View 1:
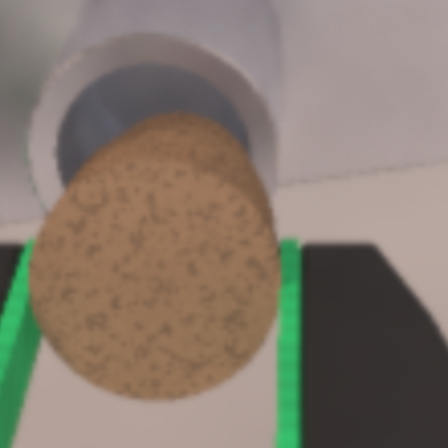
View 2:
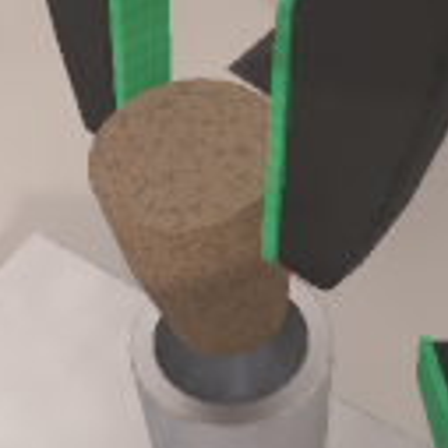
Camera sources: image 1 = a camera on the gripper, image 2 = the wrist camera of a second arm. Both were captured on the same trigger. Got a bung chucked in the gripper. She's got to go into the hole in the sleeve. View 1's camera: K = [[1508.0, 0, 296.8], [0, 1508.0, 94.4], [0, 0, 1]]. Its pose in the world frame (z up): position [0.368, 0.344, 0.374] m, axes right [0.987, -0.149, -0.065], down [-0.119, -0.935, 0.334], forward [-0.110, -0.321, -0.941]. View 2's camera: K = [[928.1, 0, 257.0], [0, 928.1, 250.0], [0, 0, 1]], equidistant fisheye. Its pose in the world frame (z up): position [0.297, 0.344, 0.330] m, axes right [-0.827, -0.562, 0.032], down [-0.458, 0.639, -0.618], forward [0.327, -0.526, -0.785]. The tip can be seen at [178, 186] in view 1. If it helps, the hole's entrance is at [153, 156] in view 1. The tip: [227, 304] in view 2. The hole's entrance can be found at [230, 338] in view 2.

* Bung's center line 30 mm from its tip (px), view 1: [155, 279]
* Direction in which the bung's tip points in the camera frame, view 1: [-0.01, -0.20, 0.98]
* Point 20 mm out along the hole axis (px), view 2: [222, 238]
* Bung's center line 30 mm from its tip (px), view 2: [187, 154]
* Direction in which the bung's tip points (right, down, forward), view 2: [0.12, 0.58, 0.81]
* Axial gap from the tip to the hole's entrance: 3 mm
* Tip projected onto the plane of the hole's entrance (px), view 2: [228, 316]
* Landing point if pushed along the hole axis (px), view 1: [180, 177]
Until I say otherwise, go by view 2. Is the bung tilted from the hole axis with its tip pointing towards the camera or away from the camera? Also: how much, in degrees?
Away, 5°
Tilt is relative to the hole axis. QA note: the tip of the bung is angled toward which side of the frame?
Right
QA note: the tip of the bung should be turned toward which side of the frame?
Left
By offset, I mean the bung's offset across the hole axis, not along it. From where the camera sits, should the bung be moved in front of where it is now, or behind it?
in front
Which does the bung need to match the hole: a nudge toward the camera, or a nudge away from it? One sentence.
It needs a nudge toward the camera.
